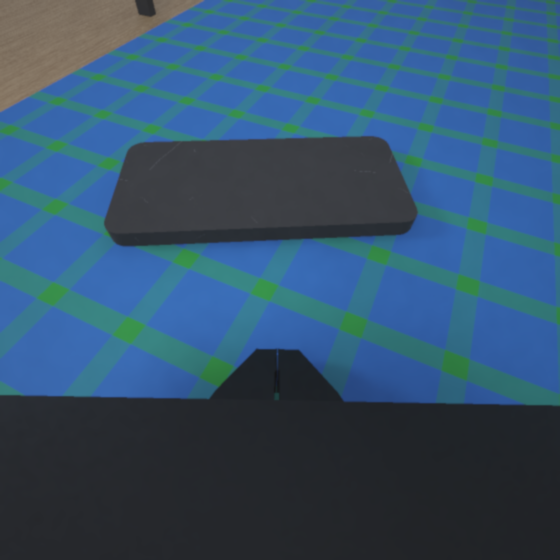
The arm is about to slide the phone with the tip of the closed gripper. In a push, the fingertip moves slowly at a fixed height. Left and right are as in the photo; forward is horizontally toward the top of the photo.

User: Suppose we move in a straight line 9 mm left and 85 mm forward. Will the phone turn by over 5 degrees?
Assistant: No.

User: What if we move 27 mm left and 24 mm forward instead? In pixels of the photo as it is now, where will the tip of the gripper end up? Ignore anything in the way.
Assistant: (212, 303)

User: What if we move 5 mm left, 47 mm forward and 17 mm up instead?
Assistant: (265, 233)
